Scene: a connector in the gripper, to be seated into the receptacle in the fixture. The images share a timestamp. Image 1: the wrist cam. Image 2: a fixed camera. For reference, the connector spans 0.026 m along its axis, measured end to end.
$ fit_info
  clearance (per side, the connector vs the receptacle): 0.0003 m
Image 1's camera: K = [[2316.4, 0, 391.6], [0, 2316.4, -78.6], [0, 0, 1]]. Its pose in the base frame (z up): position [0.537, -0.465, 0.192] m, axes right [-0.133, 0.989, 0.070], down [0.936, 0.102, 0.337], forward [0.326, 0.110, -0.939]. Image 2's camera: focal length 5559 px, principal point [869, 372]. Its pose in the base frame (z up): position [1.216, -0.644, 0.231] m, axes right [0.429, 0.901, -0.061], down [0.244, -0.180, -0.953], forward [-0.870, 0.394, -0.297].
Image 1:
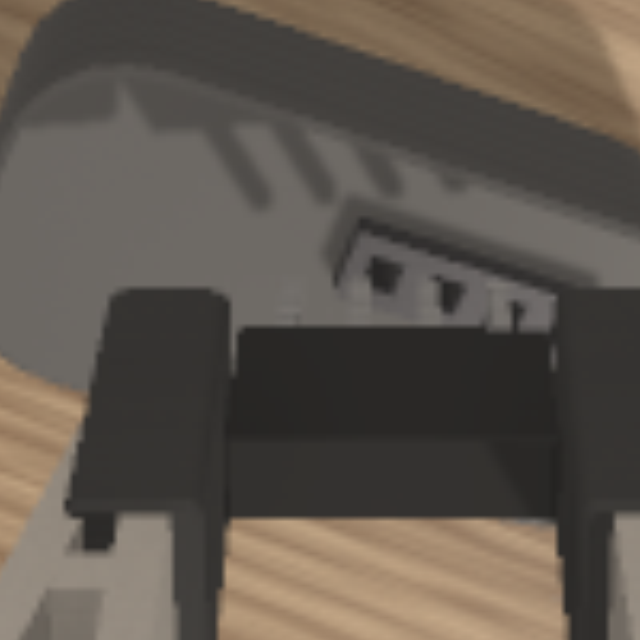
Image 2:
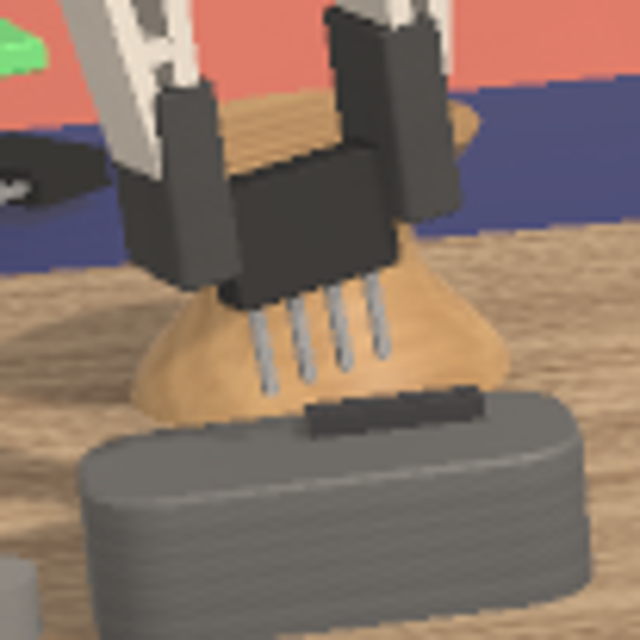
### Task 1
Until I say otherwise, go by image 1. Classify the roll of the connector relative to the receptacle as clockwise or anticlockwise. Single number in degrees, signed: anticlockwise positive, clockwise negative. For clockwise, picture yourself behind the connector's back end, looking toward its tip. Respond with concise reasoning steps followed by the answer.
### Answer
Across its tip, its midline runs from [282, 288] to [507, 289]
Matched to the receptacle, that would run from [289, 250] to [499, 326]
So it's rolled about 22° anticlockwise
Final answer: +22

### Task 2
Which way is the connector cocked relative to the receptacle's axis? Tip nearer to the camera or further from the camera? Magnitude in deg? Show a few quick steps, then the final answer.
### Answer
Tip at [395, 289]
20 mm back along its center line: [392, 429]
If it were straight, that would be at [416, 435]
The difference has a component of 9.4 px nearer to the camera
At about 13.06 px/mm, that's 9.4 / 13.06 = 0.7 mm
Its back end leans asin(0.7 / 20) = 2° that way, so its tip points further from the camera
Final answer: 2° further

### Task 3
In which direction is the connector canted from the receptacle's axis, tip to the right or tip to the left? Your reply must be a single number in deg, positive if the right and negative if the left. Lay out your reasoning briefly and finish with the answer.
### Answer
Tip at [395, 289]
20 mm back along its center line: [392, 429]
If it were straight, that would be at [416, 435]
The difference has a component of 22.6 px to the left
At about 15.12 px/mm, that's 22.6 / 15.12 = 1.5 mm
Its back end leans asin(1.5 / 20) = 4° that way, so its tip points to the right
Final answer: +4

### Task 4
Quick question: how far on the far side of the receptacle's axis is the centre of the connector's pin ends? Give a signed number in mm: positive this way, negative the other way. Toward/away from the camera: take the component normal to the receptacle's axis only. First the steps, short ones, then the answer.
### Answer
Image 1: tip at [395, 289], receptacle at [474, 305]
Image 2: tip at [328, 375], receptacle at [393, 400]
Let g be the gap along the axis, d the offset away from image 1's camera, and s the offset to the right in image 1
s ≈ -5.7 mm
In image 1 it looks -2.4 mm out along the axis: 0.5 g + 0.87 d + 0.03 s = -2.4
In image 2 it looks 3.7 mm out along the axis: 0.96 g - 0.24 d + 0.17 s = 3.7
Solving: g = 3.7 mm, d = -4.7 mm
Final answer: -4.7
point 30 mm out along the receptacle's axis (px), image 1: [522, 534]
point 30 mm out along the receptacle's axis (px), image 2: [371, 155]
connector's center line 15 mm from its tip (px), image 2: [306, 254]
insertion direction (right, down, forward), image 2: [0.06, 0.95, 0.30]
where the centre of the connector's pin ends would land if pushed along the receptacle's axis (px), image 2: [331, 405]
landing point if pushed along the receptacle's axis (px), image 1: [391, 265]

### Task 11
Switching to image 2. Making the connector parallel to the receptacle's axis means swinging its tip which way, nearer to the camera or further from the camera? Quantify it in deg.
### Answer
1° nearer
